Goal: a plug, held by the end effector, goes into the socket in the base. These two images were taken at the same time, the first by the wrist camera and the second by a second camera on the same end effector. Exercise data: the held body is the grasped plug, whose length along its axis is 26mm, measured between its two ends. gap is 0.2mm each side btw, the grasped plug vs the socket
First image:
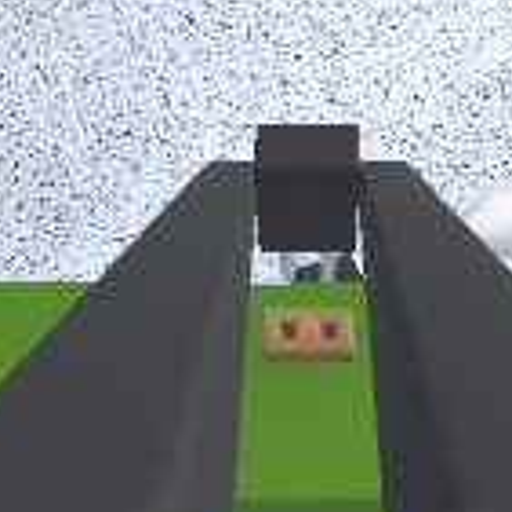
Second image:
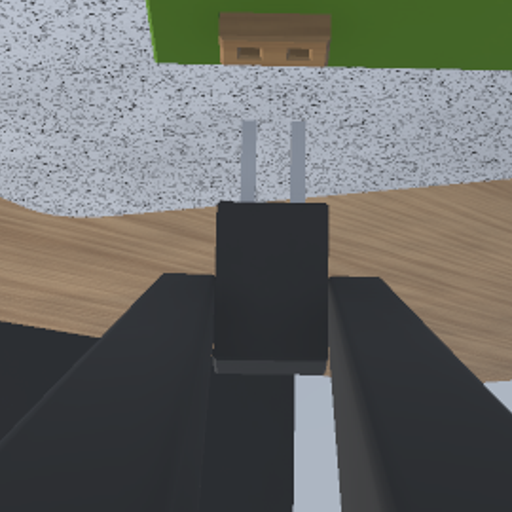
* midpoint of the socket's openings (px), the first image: (308, 329)
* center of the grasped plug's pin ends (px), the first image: (307, 275)
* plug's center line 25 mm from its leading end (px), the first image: (307, 151)
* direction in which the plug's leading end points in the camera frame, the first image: [-0.01, 0.58, 0.81]
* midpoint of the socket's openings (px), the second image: (274, 54)
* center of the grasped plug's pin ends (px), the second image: (273, 124)
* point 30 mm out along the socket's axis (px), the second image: (270, 336)
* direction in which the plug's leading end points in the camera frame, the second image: [0.01, -0.96, 0.29]
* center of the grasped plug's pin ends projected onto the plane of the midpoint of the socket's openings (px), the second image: (274, 73)
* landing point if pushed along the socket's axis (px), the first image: (307, 299)
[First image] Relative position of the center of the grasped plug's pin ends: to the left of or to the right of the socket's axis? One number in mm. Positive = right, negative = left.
-0.1
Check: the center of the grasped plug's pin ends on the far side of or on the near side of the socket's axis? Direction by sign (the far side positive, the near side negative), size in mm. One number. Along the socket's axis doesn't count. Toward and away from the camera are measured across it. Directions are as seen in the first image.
+4.3
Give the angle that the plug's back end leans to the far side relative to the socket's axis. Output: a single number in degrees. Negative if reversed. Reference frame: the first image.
0
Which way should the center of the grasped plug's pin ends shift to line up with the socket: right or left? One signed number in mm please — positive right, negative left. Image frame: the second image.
0.0
